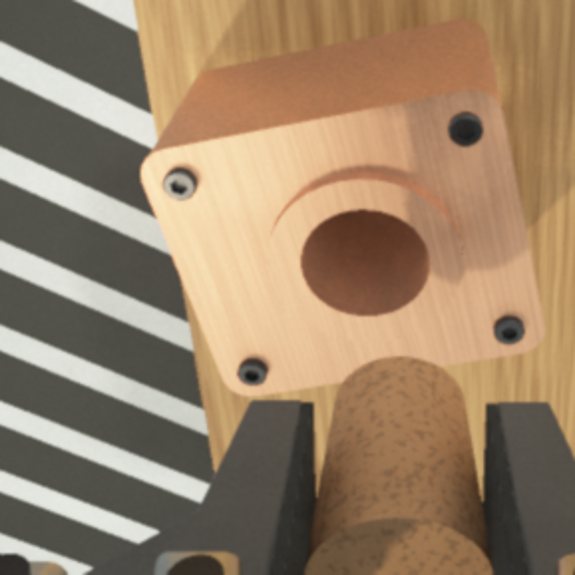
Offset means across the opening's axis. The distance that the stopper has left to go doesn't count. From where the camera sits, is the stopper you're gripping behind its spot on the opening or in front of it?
Behind
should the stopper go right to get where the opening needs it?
no
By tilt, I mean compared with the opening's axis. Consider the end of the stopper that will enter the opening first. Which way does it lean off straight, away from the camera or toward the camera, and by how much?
Away from the camera, 2°
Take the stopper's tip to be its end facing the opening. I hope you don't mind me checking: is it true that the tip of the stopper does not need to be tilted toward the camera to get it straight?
No
